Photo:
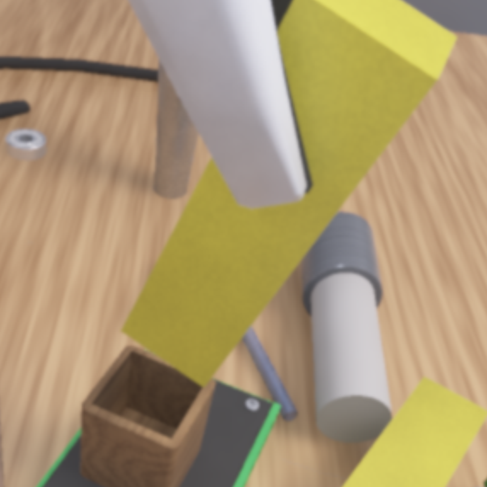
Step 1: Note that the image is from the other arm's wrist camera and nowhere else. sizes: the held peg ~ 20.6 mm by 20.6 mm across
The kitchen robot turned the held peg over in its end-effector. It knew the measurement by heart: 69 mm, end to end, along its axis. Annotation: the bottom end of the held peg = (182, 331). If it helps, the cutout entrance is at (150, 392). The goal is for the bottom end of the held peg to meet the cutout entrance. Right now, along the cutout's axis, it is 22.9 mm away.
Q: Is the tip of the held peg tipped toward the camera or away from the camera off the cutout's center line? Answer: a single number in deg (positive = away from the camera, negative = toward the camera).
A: 4
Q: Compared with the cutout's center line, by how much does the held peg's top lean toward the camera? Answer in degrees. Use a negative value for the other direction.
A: 4
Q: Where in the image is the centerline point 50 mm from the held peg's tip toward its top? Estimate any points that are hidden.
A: (308, 132)
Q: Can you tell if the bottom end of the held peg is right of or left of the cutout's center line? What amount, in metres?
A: Right, 0.005 m
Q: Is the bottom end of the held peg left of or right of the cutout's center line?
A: Right
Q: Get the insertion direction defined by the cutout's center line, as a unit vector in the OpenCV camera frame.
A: [-0.09, 0.67, 0.74]
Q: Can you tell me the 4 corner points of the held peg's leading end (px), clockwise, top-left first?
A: (162, 279), (238, 331), (204, 387), (120, 331)
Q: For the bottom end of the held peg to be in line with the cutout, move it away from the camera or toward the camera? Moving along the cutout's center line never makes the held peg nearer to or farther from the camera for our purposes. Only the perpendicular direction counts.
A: Away
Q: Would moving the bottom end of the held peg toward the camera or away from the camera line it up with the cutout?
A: Away
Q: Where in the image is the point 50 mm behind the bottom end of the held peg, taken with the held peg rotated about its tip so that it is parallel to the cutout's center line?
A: (222, 97)
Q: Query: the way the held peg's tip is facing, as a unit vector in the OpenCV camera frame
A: [-0.36, 0.56, 0.75]
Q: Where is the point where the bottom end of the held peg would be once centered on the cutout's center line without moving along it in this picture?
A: (159, 321)
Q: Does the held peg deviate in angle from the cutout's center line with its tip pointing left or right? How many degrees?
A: Left, 17°
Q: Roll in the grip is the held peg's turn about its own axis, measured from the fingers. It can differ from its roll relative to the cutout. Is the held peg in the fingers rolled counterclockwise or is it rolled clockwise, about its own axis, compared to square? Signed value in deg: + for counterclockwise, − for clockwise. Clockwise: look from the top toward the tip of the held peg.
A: -1
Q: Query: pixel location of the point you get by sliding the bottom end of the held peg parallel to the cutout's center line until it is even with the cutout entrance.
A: (170, 401)
